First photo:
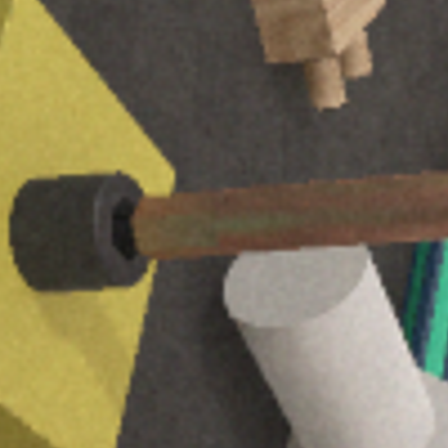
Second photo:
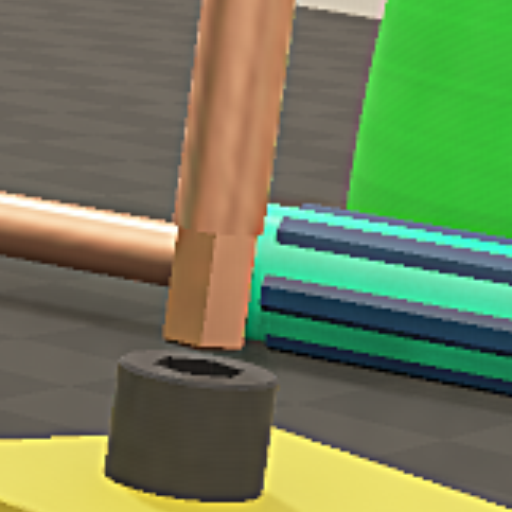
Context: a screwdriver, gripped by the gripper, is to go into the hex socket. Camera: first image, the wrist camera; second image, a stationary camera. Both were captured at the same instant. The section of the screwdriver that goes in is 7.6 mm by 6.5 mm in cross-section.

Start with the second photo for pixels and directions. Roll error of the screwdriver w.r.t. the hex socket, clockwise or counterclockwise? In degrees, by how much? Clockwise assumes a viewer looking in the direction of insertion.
Counterclockwise, 14 deg
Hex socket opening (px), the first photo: [127, 229]
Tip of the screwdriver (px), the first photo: [144, 228]
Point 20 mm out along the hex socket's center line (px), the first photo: [297, 216]
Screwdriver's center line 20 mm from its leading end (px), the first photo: [314, 215]
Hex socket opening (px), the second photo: [198, 367]
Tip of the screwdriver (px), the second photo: [202, 344]
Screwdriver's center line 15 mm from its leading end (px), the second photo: [226, 169]
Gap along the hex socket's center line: 2.0 mm
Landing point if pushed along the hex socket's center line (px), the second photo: [199, 367]
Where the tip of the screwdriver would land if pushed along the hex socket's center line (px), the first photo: [127, 229]

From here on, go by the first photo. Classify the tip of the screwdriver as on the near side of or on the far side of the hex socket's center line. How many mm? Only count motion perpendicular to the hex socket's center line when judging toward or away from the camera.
Far side, 0.1 mm

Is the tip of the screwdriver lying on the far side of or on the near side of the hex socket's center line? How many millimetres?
Far side, 0.1 mm
